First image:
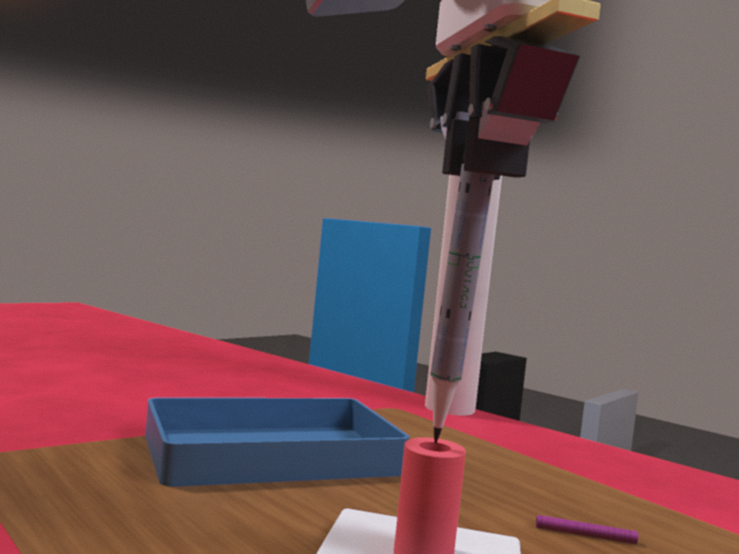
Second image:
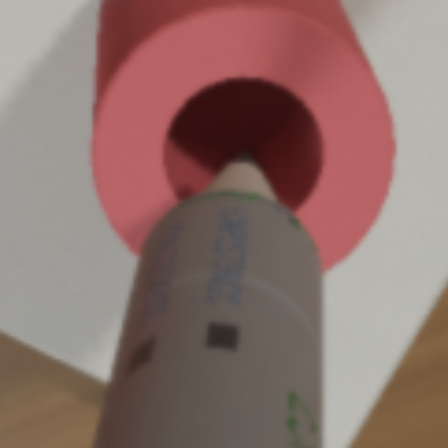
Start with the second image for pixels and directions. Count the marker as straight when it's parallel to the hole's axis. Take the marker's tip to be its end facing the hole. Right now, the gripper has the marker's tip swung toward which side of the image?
Right
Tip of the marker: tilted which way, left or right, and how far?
5° to the right
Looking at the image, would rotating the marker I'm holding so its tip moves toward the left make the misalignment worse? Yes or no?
No
